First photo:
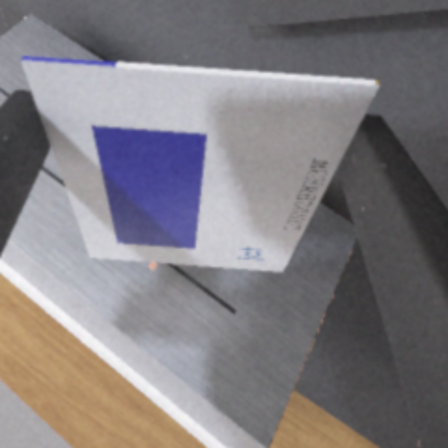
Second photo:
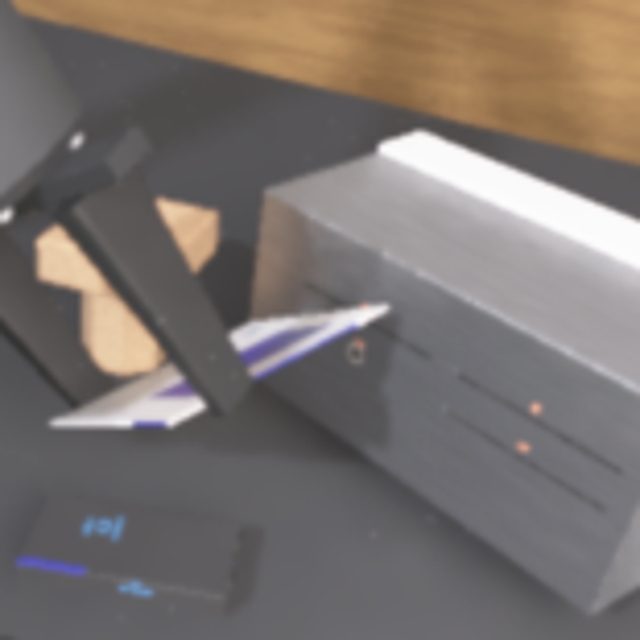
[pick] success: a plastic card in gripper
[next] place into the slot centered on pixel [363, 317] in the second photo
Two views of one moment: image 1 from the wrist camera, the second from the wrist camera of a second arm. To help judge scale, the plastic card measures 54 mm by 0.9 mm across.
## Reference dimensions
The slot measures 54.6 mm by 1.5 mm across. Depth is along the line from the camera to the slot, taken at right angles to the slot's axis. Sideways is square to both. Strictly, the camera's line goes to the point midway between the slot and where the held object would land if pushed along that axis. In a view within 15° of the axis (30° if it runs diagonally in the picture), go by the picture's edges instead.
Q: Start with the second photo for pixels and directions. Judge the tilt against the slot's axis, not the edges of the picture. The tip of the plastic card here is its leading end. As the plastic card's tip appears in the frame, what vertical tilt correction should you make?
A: Tip tilted down
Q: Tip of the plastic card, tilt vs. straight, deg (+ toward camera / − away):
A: -6°
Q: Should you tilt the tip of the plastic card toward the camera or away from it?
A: toward
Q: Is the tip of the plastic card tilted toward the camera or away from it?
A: away
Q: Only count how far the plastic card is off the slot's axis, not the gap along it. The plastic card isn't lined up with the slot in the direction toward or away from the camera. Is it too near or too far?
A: Too far
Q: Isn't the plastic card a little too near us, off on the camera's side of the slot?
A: No
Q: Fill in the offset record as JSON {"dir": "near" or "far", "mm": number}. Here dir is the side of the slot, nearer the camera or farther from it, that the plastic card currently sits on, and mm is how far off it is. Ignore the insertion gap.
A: {"dir": "far", "mm": 5.8}
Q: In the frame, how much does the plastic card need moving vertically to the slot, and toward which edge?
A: 5.9 mm, toward the bottom edge
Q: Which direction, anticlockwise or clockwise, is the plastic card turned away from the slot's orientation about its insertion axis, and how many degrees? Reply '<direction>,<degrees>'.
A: anticlockwise,29
